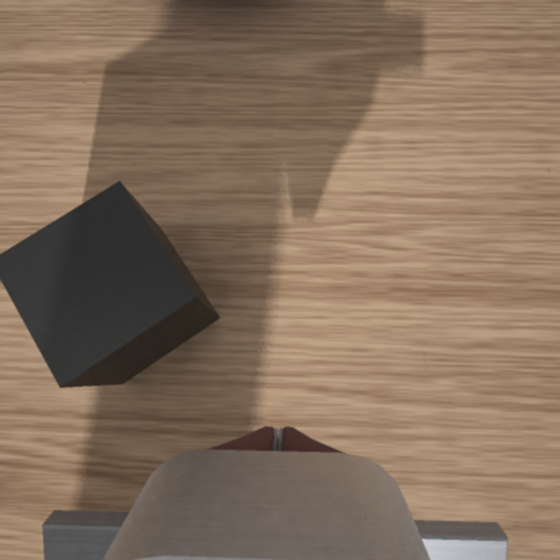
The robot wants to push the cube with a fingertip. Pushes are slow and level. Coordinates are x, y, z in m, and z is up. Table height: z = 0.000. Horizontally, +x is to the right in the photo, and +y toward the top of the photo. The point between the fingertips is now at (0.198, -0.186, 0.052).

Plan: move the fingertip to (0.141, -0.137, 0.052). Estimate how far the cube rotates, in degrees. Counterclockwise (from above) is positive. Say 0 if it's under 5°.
0

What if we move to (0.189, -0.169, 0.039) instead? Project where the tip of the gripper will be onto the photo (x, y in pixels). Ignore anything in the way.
(256, 396)
